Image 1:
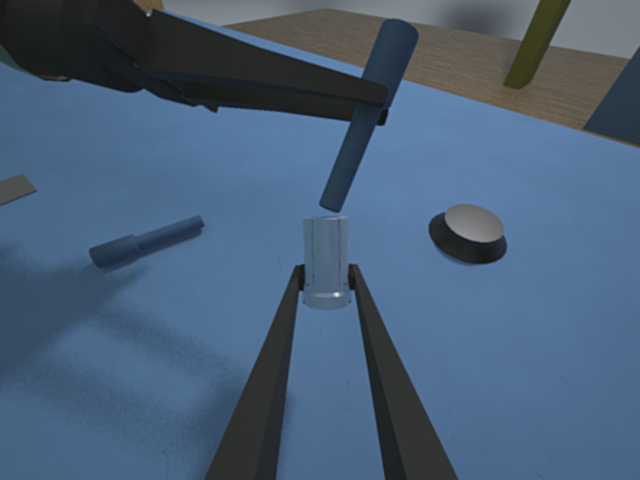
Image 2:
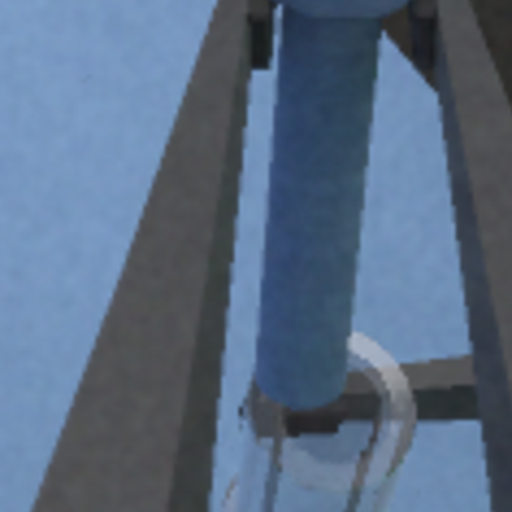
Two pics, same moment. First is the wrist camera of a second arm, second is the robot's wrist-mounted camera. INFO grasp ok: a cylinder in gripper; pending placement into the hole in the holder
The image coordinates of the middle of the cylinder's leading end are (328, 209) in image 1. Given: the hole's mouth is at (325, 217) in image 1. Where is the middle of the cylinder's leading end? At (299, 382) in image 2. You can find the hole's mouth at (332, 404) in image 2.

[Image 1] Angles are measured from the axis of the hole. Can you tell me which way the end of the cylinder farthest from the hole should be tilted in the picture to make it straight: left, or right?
Left

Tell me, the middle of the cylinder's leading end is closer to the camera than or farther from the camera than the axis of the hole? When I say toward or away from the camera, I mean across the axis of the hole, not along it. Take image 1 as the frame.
farther

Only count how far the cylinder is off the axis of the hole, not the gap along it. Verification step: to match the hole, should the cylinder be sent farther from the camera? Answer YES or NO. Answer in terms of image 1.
NO

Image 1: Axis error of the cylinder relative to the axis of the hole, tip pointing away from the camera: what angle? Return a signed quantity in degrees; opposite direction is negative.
5

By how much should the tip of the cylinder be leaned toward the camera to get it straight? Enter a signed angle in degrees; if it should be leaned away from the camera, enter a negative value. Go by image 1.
5°

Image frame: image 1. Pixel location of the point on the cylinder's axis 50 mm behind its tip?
(367, 112)

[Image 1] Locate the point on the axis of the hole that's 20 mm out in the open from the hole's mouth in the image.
(324, 176)

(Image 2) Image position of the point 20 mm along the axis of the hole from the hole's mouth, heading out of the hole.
(349, 326)

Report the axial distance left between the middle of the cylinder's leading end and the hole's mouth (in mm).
3.9 mm

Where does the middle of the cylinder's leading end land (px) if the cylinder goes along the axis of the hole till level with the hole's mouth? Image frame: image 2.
(296, 396)

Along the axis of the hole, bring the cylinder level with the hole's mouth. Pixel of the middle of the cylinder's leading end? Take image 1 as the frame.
(328, 216)

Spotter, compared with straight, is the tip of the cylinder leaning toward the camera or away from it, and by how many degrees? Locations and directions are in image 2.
Toward the camera, 23°

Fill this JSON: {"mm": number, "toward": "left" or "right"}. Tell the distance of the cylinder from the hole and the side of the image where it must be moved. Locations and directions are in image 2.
{"mm": 4.8, "toward": "right"}

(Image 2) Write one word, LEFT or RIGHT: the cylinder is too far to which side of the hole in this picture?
LEFT

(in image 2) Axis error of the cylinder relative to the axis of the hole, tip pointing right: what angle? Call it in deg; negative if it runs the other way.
5

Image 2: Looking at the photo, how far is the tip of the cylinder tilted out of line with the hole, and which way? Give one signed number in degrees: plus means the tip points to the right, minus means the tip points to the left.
5°
